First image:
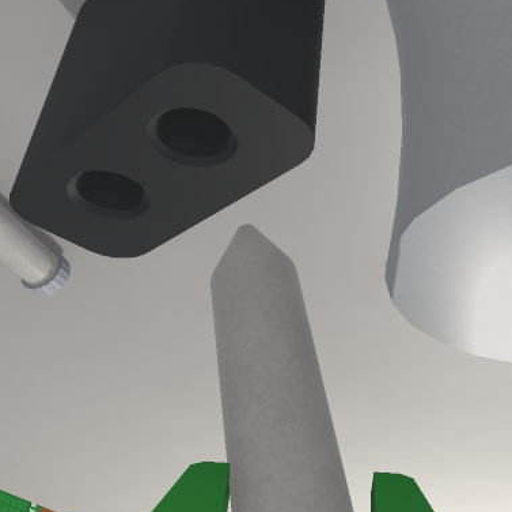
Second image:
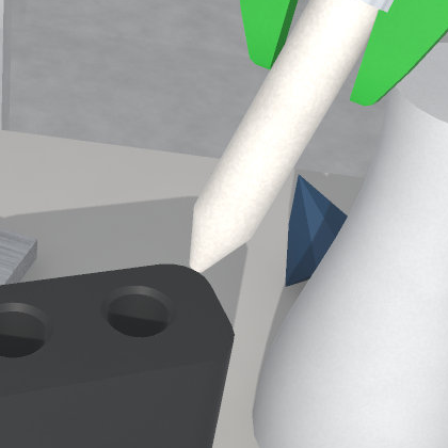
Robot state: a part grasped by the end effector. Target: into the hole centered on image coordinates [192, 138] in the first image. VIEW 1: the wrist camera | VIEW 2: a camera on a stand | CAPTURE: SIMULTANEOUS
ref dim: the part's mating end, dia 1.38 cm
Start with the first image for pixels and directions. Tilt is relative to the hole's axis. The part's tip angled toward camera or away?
away
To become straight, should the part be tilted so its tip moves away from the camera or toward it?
It should be tilted so its tip moves toward the camera.
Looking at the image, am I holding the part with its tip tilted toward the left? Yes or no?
Yes
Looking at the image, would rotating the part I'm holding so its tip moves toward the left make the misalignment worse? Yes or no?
Yes
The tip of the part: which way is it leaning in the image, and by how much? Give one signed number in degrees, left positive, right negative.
9°
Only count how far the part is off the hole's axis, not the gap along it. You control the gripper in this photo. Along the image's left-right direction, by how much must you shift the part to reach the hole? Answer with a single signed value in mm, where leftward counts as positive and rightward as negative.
+12.2 mm
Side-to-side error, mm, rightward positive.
12.2 mm
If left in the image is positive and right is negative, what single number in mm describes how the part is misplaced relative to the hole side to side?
-12.2 mm
